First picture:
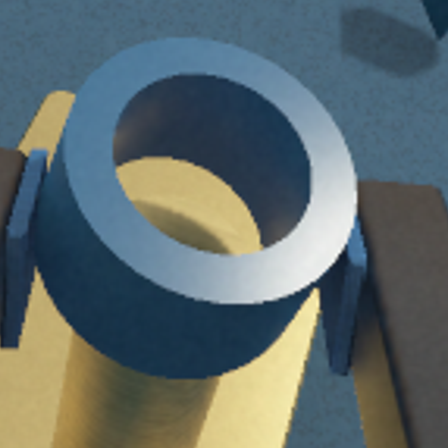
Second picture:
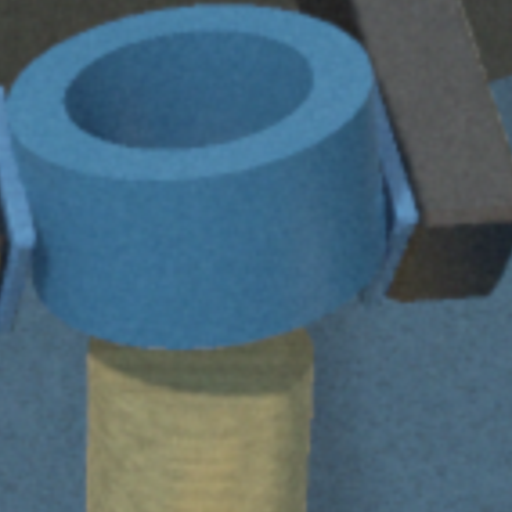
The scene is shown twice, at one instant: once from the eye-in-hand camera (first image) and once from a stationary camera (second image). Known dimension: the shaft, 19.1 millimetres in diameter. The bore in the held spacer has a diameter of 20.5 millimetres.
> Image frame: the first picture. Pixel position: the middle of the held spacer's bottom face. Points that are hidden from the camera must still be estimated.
(171, 240)

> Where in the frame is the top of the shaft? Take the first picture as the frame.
(169, 269)

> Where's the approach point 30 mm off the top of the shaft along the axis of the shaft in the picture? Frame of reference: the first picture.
(213, 103)

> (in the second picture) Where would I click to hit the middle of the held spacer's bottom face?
(208, 253)

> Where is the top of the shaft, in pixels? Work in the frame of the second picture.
(201, 348)

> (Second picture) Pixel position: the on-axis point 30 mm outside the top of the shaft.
(211, 28)

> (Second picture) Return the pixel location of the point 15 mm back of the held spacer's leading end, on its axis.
(189, 96)

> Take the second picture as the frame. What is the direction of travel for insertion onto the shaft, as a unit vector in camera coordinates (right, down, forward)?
[-0.03, 0.89, 0.46]

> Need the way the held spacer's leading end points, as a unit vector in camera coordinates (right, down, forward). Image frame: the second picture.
[0.09, 0.87, 0.48]

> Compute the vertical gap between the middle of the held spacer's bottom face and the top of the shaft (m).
0.008 m

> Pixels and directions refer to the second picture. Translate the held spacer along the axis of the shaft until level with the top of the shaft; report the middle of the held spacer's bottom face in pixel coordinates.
(206, 337)

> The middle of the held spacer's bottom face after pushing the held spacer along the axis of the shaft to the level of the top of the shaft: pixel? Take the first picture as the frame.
(160, 281)

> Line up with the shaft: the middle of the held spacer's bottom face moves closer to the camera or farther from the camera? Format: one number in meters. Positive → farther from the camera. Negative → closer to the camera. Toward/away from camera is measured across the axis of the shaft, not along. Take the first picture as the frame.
0.002

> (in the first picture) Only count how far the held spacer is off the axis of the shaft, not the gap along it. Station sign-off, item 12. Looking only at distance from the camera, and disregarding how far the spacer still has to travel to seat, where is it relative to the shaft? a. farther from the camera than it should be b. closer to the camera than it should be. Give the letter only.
b

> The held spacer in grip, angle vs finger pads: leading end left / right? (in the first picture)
left

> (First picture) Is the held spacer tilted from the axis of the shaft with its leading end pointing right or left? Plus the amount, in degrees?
left, 7°

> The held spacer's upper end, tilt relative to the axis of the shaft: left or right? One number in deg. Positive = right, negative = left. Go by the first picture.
7

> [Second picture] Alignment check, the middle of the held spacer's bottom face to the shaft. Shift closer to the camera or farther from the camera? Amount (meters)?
closer, 0.002 m

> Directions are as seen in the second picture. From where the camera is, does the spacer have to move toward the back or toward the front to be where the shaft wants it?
front

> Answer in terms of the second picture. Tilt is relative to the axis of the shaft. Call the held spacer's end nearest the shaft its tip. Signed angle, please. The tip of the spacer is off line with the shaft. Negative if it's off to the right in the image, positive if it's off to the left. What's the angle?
-7°

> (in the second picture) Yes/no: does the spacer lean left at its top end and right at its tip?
yes
